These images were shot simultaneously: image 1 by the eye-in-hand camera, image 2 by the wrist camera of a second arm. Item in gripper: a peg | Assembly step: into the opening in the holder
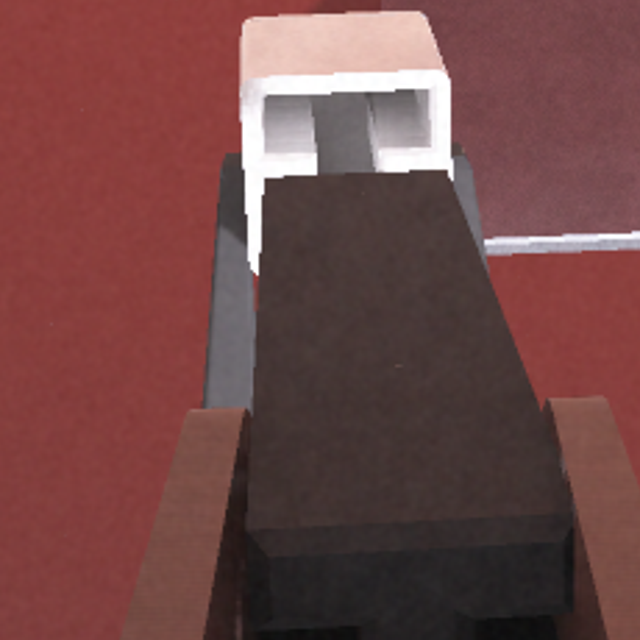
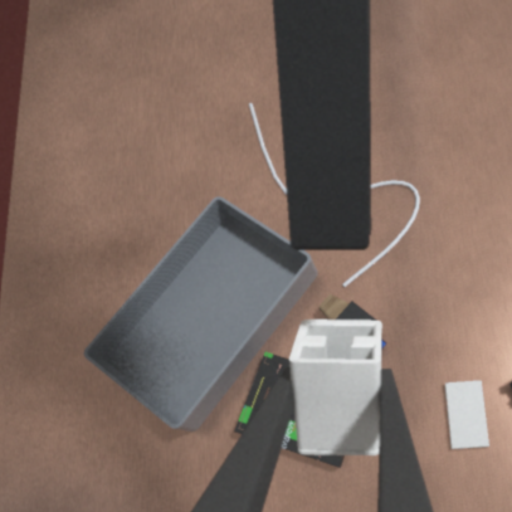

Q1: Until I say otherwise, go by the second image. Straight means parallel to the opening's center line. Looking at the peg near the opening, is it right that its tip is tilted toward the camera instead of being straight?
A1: Yes
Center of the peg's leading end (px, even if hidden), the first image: (358, 258)
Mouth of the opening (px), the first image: (348, 175)
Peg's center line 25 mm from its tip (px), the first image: (368, 326)
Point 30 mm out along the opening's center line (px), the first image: (361, 260)
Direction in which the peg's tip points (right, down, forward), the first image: [-0.06, -0.28, 0.96]
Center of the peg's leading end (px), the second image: (333, 242)
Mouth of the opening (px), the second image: (338, 339)
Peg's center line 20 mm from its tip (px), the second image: (330, 158)
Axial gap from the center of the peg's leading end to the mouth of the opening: 28.6 mm
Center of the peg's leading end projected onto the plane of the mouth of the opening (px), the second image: (337, 340)
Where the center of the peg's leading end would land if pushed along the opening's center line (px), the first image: (346, 177)

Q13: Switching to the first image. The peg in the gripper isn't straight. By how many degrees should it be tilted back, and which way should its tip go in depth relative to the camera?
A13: 5.2°, tip toward the camera

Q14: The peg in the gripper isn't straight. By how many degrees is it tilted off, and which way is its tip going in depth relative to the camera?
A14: 5.2°, tip away from the camera
